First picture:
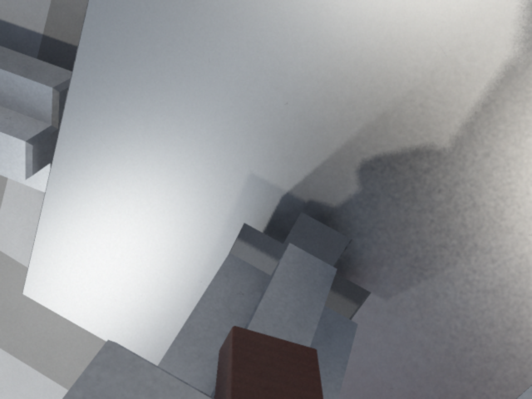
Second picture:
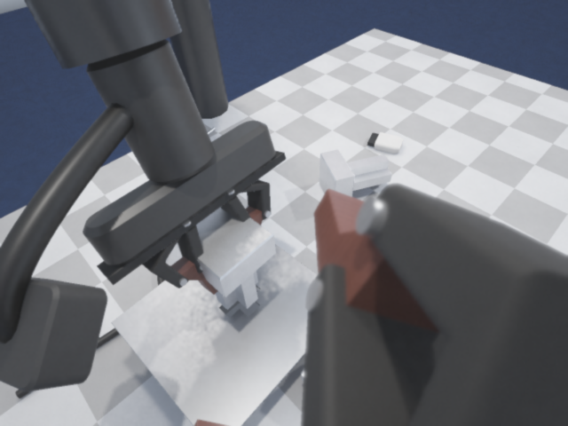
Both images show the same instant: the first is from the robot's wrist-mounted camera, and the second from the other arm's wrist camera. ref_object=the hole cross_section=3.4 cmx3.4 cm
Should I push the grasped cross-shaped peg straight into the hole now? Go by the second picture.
Yes. It's lined up and straight, so push it straight in.
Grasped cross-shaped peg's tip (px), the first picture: (284, 301)
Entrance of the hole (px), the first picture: (296, 275)
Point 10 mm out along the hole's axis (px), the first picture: (284, 301)
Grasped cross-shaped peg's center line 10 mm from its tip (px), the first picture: (271, 330)
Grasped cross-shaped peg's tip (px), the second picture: (238, 291)
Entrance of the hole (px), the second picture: (240, 298)
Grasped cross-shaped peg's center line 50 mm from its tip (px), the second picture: (228, 254)
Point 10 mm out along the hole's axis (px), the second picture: (238, 291)
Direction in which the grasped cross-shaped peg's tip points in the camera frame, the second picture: [0.03, 0.67, 0.74]
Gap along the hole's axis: 9.8 mm
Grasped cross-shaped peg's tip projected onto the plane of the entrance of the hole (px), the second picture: (240, 298)
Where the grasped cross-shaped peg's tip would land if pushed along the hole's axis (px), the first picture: (295, 275)
